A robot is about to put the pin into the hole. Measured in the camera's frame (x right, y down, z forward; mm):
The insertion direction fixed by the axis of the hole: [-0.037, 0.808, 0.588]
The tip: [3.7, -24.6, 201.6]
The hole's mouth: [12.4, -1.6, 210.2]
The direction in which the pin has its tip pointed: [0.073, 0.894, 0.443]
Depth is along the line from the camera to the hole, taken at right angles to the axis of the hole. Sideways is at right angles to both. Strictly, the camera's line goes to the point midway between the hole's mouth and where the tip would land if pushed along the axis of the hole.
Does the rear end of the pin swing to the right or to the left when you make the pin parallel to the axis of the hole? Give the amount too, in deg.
right, 7°
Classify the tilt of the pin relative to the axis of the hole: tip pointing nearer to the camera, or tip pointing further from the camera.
nearer
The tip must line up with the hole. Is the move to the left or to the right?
right
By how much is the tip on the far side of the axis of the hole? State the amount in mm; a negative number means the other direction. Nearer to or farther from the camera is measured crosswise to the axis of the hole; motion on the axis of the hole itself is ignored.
5.9
